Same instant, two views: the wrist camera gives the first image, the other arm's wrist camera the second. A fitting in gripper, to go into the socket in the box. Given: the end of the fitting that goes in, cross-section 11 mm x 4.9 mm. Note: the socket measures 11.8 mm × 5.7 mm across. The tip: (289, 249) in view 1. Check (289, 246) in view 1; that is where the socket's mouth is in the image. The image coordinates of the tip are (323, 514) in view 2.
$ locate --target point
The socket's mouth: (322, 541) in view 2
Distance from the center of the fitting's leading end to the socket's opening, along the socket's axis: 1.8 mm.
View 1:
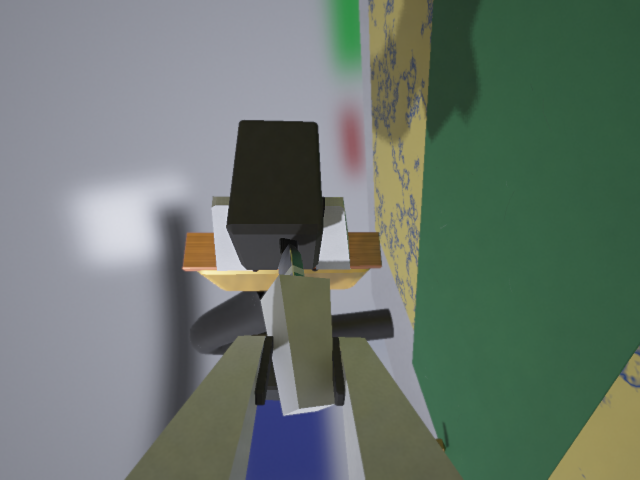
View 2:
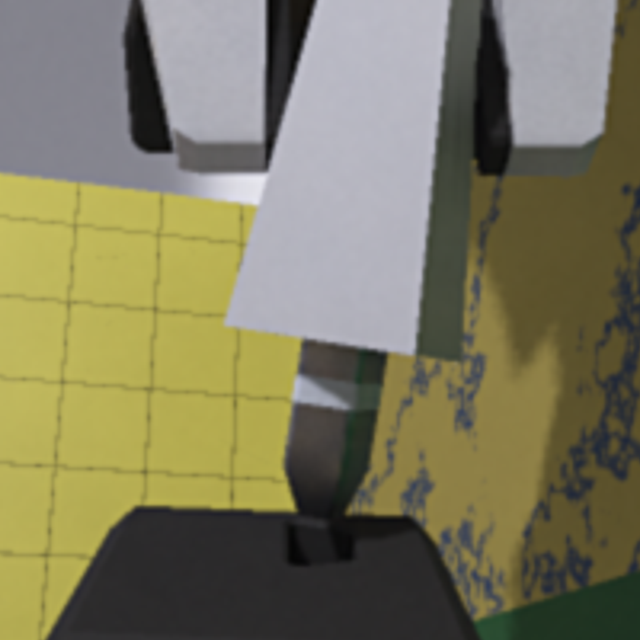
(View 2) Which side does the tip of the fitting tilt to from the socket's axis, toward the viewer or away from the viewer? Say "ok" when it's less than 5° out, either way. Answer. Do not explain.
Toward
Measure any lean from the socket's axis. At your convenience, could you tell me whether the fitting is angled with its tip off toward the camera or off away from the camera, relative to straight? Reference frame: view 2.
Toward
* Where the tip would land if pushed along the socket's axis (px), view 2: (322, 534)
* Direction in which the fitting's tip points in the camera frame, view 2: [-0.16, 0.98, 0.11]
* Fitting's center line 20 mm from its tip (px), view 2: (361, 280)
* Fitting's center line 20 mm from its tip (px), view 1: (296, 306)
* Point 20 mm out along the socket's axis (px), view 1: (288, 305)
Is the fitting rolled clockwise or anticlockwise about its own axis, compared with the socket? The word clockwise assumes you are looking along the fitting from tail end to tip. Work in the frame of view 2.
Clockwise
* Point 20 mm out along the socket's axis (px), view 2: (335, 302)
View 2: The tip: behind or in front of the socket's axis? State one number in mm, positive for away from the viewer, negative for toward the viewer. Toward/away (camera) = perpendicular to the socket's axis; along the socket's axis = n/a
2
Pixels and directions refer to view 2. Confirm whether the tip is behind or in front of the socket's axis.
Behind
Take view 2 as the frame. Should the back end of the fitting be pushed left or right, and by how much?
Left, 6°
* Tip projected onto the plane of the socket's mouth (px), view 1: (289, 244)
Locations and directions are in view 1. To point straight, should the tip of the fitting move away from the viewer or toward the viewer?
toward
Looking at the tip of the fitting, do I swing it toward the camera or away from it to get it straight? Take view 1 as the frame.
Toward
